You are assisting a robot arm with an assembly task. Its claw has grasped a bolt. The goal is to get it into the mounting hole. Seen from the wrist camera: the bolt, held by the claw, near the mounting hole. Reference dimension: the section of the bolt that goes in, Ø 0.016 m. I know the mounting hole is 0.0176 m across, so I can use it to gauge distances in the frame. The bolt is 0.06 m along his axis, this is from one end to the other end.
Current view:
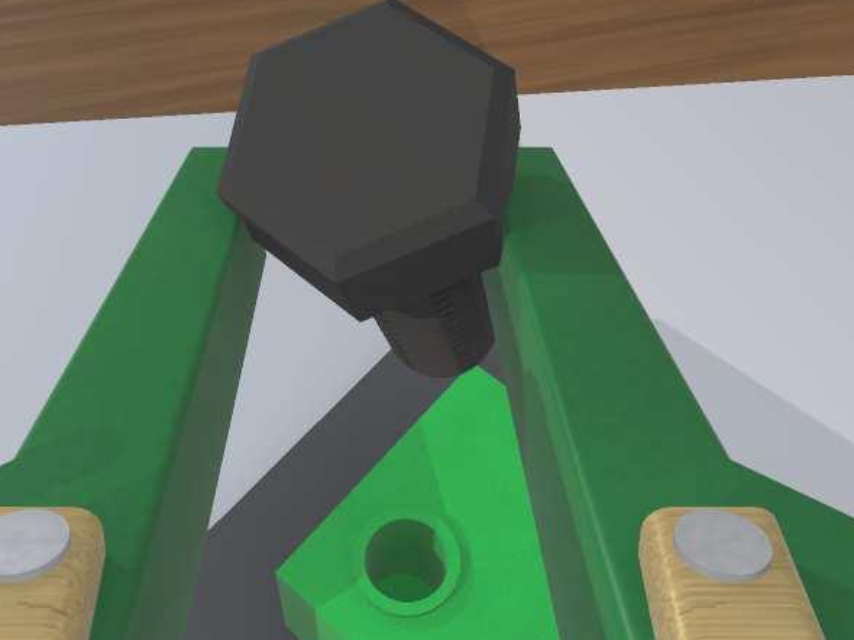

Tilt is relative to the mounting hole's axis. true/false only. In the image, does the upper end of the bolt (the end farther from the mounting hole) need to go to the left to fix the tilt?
false

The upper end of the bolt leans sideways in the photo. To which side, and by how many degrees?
Left, 9°

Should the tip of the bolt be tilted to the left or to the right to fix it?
The tip should be tilted to the left.

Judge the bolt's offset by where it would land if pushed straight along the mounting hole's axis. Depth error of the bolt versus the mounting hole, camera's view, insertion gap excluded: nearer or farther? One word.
nearer

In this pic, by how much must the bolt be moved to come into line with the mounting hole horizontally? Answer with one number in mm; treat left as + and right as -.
+3 mm

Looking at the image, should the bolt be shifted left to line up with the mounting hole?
Yes

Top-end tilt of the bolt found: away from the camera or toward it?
The top end is tilted 16° toward the camera.
